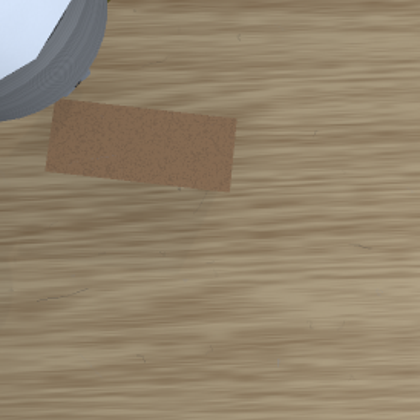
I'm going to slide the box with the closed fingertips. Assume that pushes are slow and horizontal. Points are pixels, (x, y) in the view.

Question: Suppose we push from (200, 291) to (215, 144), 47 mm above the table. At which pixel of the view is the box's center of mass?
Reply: (144, 147)

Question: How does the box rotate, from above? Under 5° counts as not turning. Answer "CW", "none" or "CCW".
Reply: CCW
